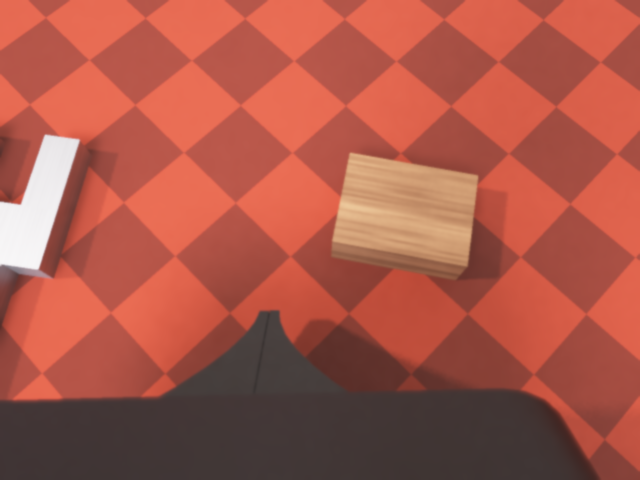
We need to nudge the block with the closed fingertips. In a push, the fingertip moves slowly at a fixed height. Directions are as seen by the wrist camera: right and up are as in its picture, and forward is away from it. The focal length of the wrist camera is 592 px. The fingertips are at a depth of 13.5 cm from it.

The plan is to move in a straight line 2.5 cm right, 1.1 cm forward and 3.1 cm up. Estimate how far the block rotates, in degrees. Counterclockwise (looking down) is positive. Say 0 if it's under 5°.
-41
